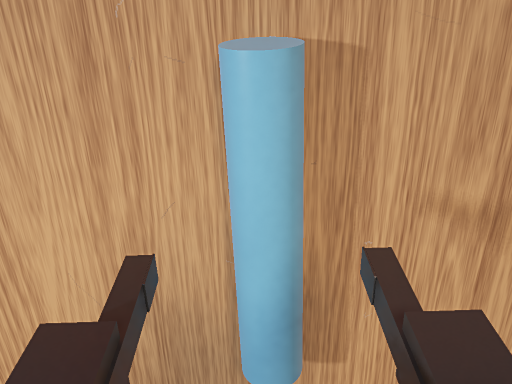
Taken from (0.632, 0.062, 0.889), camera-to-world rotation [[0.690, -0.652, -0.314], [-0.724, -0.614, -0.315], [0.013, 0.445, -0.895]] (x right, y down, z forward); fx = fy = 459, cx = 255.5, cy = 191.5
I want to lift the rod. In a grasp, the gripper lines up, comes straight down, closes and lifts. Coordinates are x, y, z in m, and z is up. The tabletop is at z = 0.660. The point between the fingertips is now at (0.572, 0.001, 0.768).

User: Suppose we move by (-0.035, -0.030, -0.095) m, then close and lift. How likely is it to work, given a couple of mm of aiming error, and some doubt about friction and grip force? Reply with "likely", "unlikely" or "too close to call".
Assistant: likely

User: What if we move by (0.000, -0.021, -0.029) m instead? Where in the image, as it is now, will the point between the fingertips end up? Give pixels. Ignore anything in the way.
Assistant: (296, 250)

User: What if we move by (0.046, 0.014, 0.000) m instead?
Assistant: (336, 136)

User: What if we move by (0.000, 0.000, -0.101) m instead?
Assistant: (255, 148)

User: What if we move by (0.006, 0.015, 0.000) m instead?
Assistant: (238, 224)

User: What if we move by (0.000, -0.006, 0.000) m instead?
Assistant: (272, 274)

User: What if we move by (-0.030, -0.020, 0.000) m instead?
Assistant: (239, 346)
